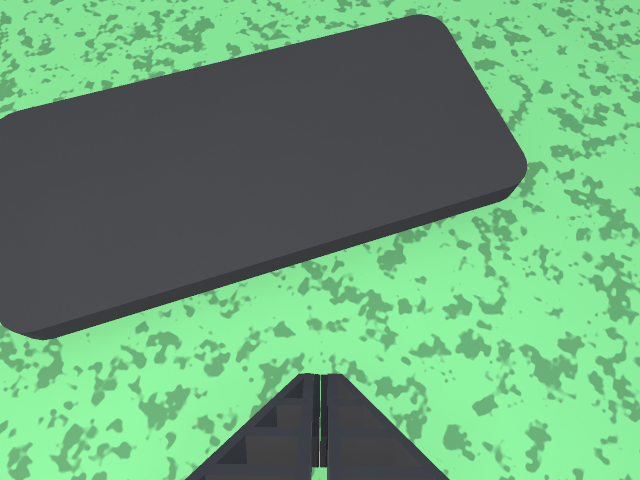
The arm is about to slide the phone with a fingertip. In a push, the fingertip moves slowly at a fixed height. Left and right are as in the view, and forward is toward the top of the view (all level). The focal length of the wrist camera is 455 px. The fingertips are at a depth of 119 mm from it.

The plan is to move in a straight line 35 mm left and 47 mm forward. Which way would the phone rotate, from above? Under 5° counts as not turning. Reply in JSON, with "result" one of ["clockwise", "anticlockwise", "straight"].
{"result": "clockwise"}

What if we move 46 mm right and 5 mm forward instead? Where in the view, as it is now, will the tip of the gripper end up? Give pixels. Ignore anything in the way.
(491, 365)
